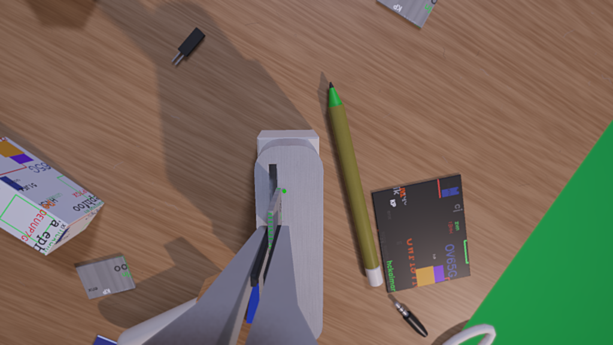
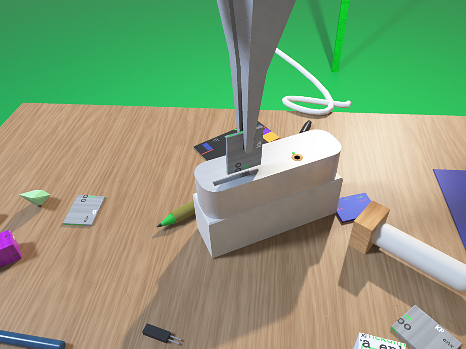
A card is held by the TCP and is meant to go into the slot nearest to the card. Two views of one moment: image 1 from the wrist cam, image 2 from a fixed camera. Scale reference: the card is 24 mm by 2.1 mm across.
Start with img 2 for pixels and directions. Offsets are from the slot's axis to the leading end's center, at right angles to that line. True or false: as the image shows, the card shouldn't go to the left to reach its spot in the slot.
False

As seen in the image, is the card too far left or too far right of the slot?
Too far right

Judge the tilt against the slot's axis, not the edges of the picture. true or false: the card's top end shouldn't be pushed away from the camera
false

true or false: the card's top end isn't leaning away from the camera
true

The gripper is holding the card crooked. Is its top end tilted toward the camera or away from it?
toward

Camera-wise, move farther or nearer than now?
Nearer

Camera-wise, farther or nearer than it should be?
Farther
